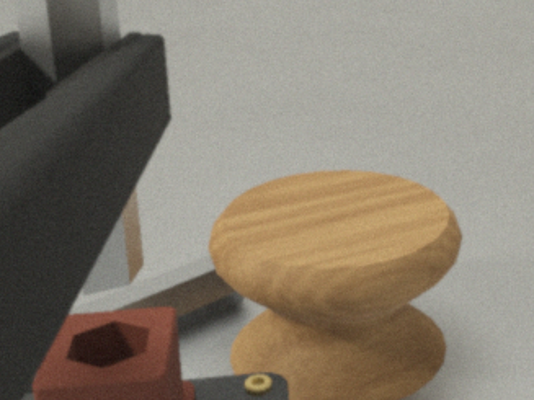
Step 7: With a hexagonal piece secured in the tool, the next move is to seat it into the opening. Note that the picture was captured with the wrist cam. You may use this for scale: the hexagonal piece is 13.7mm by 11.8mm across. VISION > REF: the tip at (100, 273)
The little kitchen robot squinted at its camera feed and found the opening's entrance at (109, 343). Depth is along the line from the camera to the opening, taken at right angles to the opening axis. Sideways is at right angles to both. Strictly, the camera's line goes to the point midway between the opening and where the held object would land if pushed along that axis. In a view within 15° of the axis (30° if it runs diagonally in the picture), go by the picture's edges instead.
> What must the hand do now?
Twist the hexagonal piece 12° counterclockwise, as seen from its upper end. Shift the hexagonal piece 1.0 mm away from the camera. Then guide it straight in.
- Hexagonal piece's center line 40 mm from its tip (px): (70, 26)
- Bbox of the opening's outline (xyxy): [66, 321, 149, 367]
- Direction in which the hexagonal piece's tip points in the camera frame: [-0.02, 0.94, 0.34]
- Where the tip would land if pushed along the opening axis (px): (108, 347)
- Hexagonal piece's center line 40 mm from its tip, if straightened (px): (70, 26)
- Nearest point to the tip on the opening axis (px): (100, 270)
